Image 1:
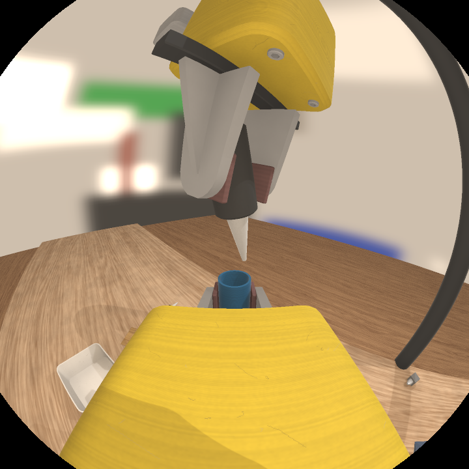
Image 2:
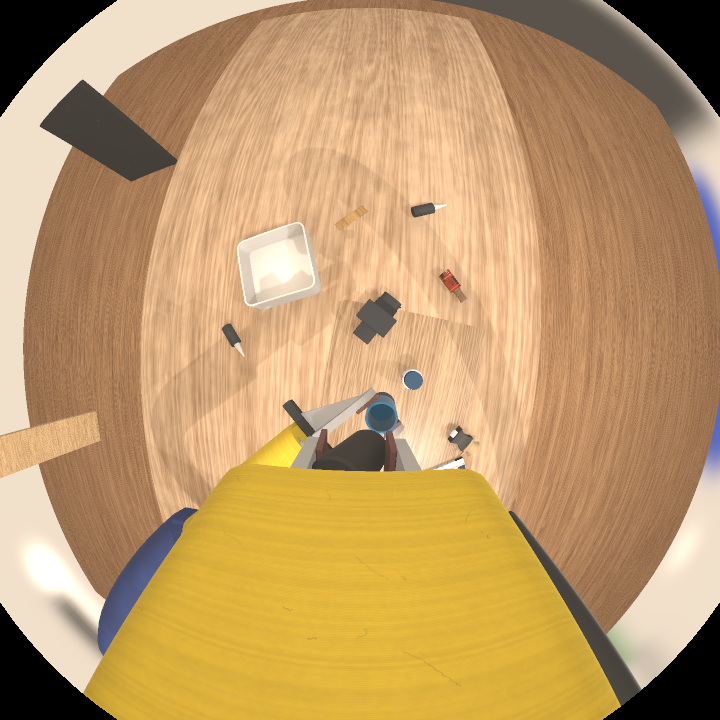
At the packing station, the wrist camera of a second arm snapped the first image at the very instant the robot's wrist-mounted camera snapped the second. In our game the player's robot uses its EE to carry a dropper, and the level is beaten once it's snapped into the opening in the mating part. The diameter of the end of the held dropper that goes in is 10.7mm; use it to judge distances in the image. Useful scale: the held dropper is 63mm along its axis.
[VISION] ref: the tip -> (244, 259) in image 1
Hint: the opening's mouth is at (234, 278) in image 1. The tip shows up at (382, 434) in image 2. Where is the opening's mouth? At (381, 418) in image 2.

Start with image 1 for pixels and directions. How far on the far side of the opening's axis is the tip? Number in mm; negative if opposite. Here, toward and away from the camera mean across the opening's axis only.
-3.3
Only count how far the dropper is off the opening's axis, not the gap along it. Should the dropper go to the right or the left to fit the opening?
It should go to the left.
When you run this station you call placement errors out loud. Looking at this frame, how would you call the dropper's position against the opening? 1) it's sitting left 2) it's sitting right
2
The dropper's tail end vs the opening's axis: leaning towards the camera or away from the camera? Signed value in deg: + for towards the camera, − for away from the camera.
10
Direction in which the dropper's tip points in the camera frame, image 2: [0.31, 0.01, 0.95]
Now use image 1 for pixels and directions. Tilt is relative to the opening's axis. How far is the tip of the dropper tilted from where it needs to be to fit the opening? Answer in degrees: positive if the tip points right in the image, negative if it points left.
+9°
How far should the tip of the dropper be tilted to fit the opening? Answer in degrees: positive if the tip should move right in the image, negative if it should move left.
-9°
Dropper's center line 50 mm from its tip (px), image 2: (348, 469)
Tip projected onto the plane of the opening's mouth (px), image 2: (382, 428)
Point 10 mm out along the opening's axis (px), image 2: (381, 422)
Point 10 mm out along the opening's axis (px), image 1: (234, 262)
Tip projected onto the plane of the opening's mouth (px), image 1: (243, 281)
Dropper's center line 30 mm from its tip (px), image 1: (235, 203)
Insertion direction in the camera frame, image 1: [0.00, 0.95, 0.30]
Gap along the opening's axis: 13.0 mm
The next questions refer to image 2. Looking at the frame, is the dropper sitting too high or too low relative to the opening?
Too low
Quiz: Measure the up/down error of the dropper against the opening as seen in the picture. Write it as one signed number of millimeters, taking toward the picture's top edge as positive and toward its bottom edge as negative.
-6.1 mm
